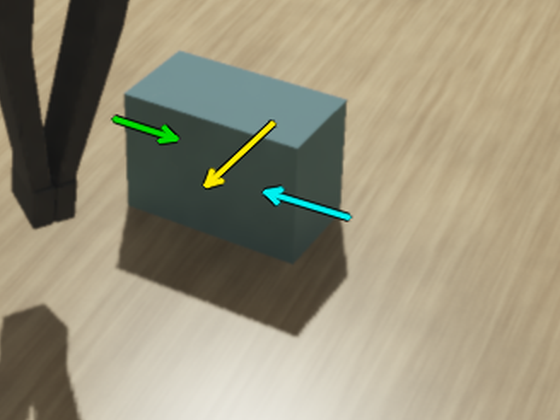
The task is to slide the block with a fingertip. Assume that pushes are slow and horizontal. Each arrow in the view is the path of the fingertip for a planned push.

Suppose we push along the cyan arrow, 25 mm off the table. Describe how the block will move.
It slides, and turns clockwise by about 20° (seen from above).
